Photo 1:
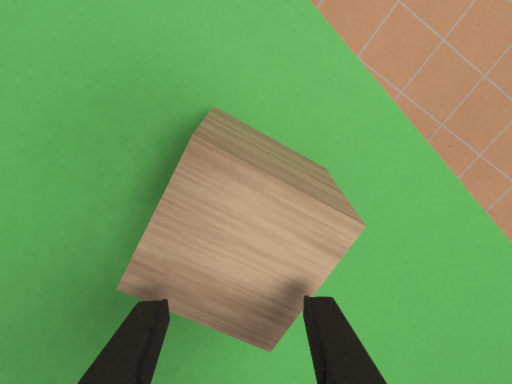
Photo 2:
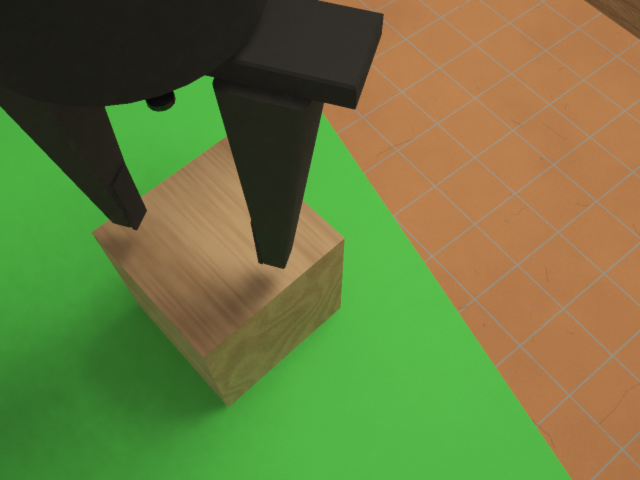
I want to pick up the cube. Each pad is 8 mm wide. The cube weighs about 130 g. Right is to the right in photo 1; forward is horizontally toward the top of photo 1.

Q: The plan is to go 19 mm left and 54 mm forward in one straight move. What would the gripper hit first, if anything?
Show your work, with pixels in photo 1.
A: Path of the gripper's tip: (236, 307) to (150, 124)
Height above the table: 74 mm to 74 mm
Nothing is in the way.
Answer: Nothing
